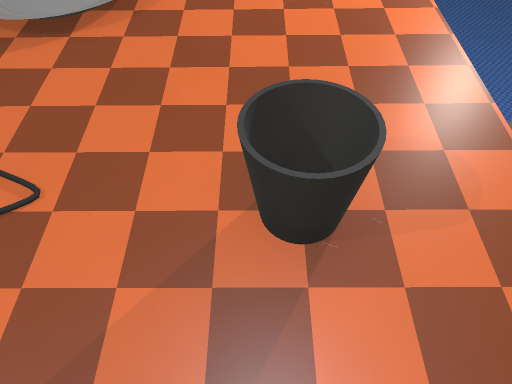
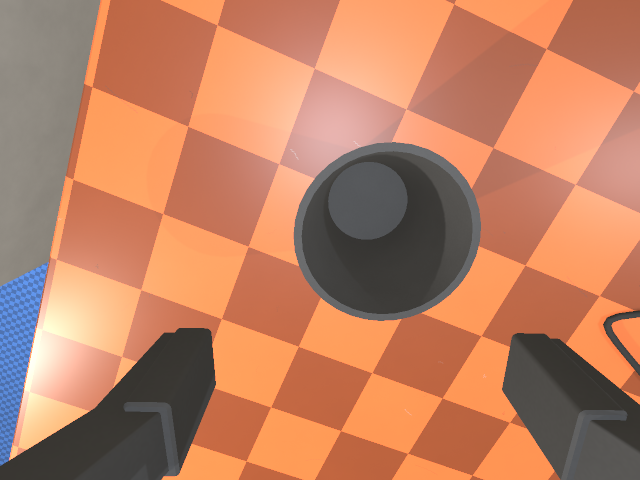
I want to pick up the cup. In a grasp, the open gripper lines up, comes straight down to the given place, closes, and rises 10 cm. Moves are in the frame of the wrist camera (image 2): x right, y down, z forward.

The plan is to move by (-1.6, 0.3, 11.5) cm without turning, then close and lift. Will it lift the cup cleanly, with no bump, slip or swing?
No.

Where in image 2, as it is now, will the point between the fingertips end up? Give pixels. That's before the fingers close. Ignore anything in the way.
(306, 295)

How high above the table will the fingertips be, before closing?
5.1 cm
